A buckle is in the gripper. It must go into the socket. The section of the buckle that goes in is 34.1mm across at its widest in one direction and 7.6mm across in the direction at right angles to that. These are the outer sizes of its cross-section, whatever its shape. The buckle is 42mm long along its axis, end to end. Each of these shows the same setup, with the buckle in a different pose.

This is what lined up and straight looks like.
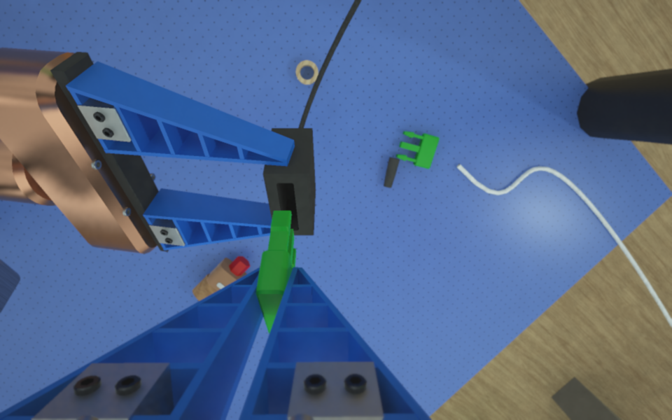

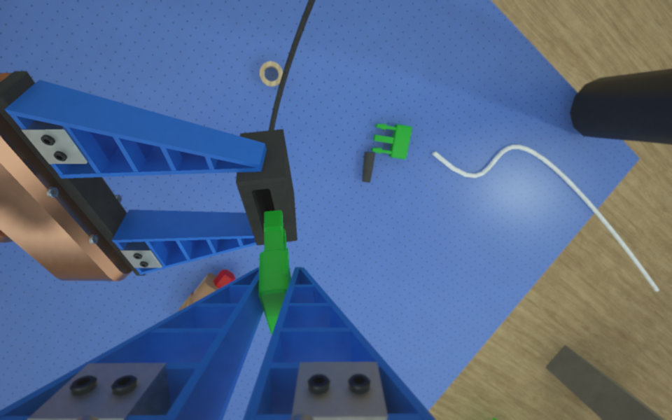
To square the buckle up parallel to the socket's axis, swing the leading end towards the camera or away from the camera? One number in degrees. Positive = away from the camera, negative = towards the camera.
0

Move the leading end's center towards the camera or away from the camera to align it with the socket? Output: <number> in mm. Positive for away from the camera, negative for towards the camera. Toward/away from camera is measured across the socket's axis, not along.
-3.9

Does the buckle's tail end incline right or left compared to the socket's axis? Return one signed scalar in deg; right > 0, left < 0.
0

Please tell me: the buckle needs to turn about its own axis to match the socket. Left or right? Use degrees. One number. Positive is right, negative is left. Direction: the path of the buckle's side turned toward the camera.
-2

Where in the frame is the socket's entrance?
(267, 215)

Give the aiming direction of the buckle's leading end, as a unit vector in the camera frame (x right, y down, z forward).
[-0.13, -0.73, 0.67]

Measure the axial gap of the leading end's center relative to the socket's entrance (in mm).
7.4

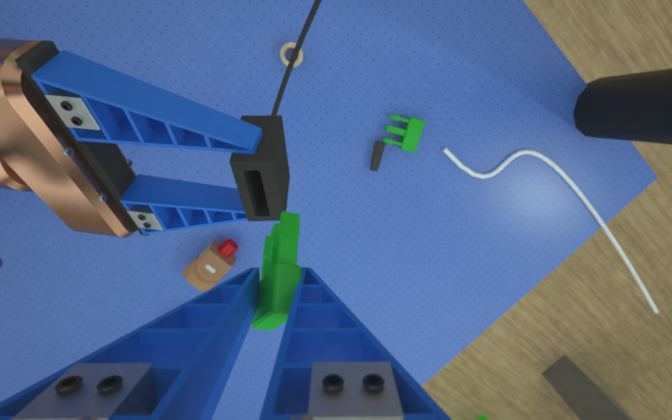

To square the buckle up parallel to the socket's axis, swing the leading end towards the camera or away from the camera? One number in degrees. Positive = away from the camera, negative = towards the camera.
12

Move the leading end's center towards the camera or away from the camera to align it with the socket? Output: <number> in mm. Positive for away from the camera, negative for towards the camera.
10.1

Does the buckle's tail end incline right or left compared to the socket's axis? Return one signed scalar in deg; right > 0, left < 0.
2

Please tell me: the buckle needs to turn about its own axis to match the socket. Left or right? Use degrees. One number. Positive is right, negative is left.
-23

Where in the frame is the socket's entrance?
(257, 195)

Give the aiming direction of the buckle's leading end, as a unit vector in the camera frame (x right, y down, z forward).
[0.01, -0.89, 0.46]

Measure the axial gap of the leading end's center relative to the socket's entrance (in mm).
25.1

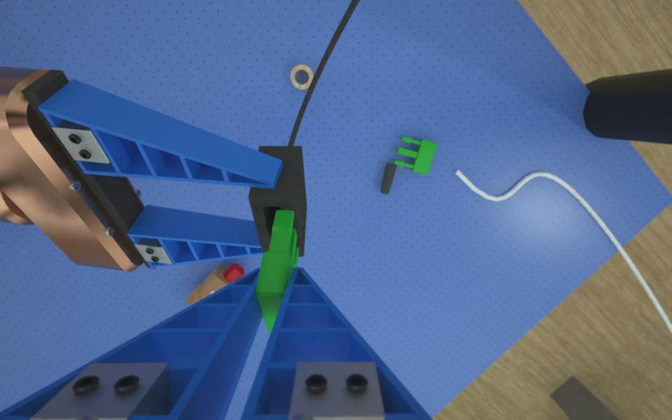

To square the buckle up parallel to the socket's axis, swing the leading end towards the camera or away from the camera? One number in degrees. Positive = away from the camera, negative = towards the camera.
1

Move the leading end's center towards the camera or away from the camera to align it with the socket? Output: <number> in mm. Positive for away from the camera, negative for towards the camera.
3.6

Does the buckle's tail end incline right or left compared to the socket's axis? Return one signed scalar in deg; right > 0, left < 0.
-2

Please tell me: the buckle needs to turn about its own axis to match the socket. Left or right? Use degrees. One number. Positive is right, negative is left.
0

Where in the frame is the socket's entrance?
(276, 231)

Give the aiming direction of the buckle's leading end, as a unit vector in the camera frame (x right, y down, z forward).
[0.03, -0.76, 0.65]

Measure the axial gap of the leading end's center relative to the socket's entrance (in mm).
2.6

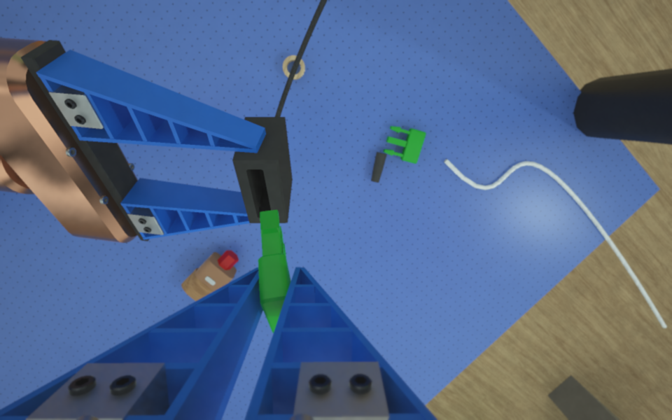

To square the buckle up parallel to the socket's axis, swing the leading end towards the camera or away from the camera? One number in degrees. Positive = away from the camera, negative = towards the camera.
4

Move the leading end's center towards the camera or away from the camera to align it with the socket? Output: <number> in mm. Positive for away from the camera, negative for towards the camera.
2.8

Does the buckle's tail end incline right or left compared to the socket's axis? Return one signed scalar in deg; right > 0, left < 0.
11

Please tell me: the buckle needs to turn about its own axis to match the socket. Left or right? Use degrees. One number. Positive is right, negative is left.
0

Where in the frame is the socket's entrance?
(260, 195)

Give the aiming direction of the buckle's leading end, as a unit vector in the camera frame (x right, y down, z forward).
[-0.17, -0.80, 0.58]

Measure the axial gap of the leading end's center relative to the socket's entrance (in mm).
23.1

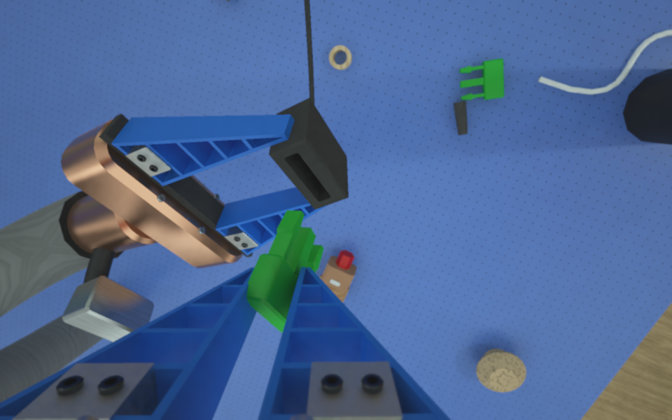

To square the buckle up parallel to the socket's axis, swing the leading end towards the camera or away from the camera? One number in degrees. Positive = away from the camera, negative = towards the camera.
10

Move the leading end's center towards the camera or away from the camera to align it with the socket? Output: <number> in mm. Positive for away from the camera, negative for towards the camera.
-2.1

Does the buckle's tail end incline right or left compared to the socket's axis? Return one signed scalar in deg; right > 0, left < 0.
-15

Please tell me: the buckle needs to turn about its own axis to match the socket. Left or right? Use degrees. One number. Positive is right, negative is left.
-12

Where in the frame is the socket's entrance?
(308, 179)

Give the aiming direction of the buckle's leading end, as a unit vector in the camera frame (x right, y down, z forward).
[0.27, -0.80, 0.53]

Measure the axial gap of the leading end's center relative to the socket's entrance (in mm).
32.0

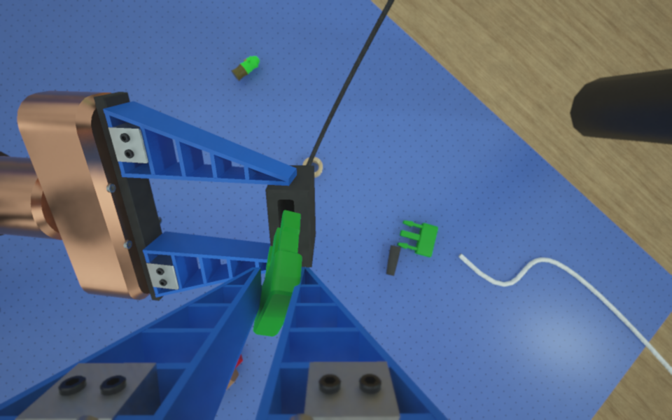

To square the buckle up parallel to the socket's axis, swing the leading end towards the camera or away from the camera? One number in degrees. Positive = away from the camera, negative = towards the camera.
20

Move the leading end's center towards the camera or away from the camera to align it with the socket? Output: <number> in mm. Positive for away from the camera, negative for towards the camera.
5.5

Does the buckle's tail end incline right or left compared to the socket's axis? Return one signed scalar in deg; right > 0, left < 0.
7

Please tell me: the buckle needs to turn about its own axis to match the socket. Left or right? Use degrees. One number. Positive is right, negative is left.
-20

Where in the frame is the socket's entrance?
(287, 231)

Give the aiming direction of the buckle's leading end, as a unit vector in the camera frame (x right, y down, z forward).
[-0.01, -0.74, 0.67]

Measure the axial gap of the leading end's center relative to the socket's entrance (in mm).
11.7

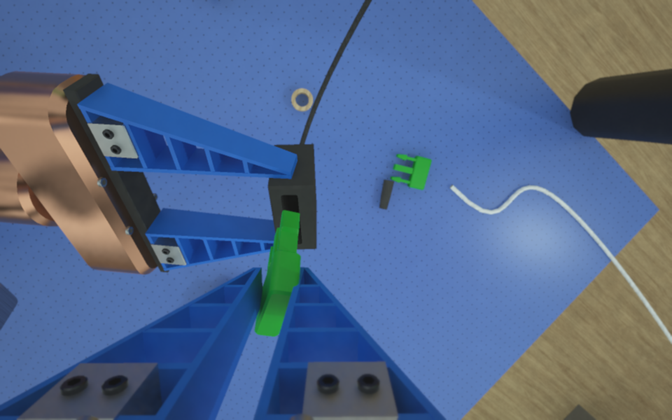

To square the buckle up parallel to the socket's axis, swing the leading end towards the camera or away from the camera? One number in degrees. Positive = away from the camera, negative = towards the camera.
5

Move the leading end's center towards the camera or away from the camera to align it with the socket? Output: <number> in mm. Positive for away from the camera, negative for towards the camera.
4.8

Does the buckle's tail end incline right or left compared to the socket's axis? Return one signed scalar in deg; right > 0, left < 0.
-1

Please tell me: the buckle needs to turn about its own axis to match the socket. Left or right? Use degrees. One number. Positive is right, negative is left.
-18

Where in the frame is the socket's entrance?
(292, 221)

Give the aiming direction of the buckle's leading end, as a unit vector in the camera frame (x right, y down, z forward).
[-0.01, -0.74, 0.67]

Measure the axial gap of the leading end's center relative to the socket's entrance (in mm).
12.9
